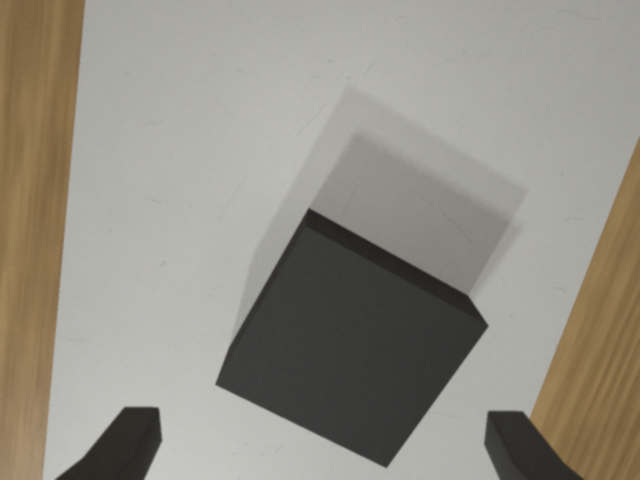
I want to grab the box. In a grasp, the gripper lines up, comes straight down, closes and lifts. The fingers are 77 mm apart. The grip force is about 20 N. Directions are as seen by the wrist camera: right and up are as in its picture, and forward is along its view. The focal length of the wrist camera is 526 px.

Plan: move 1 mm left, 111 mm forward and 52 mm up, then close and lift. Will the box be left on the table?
Yes.

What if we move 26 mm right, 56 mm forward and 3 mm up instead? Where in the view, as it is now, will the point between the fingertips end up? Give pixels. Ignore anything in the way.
(398, 359)

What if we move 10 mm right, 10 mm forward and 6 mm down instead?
(361, 435)

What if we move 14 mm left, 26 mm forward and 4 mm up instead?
(271, 382)

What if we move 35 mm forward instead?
(322, 385)

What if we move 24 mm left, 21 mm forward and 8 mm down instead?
(235, 428)

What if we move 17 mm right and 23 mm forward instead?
(383, 397)

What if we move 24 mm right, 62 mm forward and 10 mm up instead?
(389, 336)
